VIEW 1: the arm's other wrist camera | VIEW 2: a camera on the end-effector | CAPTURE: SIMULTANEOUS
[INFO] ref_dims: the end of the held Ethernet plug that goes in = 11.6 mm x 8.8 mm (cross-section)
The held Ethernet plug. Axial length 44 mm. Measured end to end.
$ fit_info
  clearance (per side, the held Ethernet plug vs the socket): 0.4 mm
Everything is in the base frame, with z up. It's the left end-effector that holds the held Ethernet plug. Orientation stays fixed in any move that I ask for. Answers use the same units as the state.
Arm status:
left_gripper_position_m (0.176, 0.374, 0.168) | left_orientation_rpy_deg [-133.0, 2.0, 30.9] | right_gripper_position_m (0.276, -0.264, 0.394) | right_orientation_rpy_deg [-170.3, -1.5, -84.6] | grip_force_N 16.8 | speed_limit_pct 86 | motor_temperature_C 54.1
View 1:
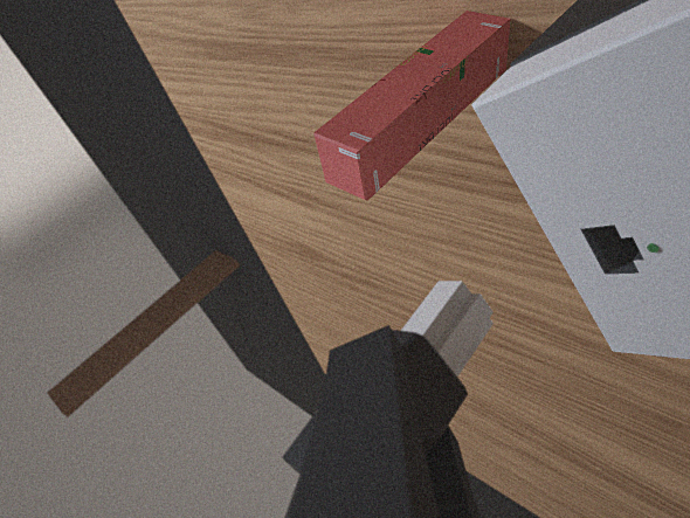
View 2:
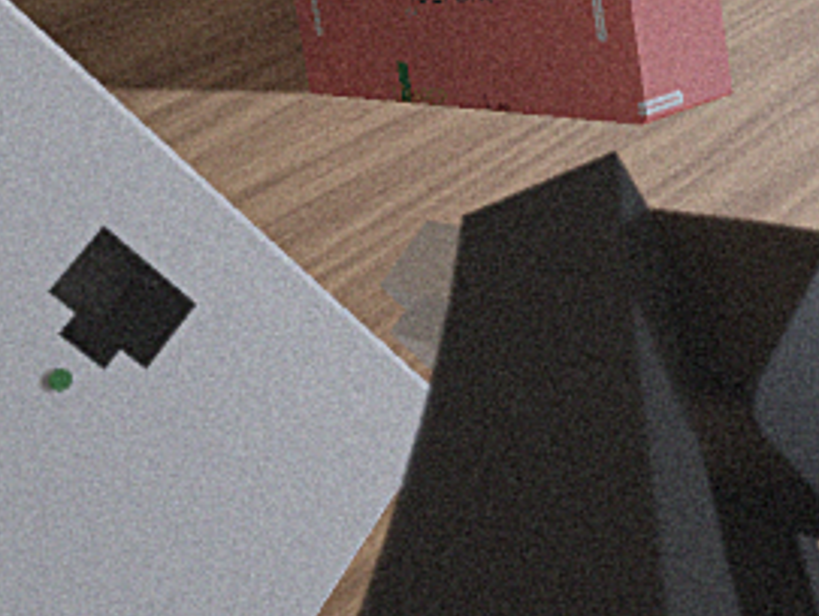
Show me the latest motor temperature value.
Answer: 54.1 C
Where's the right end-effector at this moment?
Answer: (0.276, -0.264, 0.394)
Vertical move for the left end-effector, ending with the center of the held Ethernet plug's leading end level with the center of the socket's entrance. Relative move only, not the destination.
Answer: (0.000, 0.000, -0.027)
